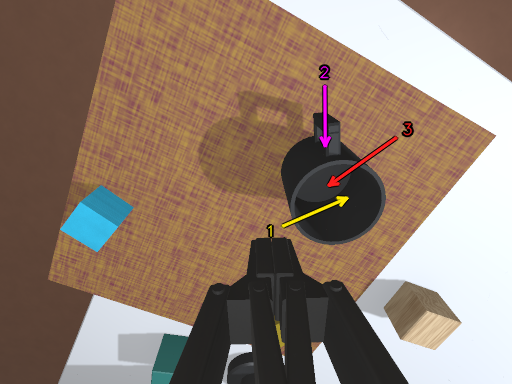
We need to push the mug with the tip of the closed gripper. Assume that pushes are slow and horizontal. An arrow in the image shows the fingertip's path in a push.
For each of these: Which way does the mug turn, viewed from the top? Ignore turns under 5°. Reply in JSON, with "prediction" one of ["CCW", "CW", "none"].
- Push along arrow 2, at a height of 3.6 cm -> {"prediction": "none"}
